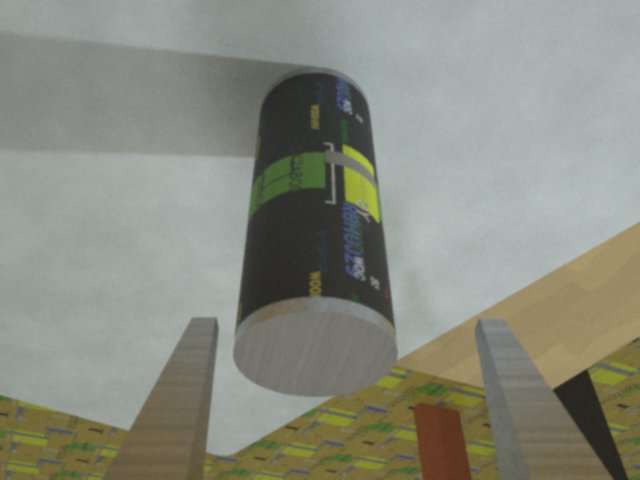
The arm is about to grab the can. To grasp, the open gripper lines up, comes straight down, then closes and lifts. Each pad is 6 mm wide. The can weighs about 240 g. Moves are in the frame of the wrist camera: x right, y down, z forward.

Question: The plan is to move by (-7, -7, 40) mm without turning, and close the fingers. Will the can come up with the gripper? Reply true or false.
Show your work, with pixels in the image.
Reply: Open fingertips: (219, 283) and (422, 284)
Their height above the table: 112 mm
Way in: clear.
The fingers overlap it by 22 mm from their tips.
Width at the pads: 51 mm
Once gripped, the pads press on it about 10° from head-on.
Weight: about 240 g
Center of mass: (315, 212), 11 mm horizontally from the middle of where it's gripped
The pads can hold that.
Answer: true

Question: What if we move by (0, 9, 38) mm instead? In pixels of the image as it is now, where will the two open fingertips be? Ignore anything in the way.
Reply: (239, 333) and (444, 334)

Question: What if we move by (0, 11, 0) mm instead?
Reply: (217, 363) and (476, 364)

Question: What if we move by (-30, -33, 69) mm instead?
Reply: (172, 210) and (348, 211)

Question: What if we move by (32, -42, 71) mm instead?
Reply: (332, 188) and (506, 189)

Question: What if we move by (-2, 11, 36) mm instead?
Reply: (232, 339) and (439, 340)

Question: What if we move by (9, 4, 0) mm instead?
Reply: (253, 338) and (512, 339)

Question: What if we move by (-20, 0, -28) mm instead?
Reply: (99, 342) and (421, 343)
